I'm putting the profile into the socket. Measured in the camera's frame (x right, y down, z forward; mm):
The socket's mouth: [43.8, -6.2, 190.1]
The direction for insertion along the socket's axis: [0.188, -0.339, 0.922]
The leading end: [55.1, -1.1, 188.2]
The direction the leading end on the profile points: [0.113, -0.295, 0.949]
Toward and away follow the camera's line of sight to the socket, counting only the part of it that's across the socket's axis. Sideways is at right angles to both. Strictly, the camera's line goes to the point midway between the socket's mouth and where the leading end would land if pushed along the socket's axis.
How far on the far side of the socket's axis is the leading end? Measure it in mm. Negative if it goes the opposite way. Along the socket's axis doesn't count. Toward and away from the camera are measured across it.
7

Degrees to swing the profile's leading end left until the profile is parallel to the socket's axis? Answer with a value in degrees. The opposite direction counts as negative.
-5

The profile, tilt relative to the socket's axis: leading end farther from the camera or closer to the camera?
farther

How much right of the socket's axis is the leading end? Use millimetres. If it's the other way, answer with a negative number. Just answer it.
10
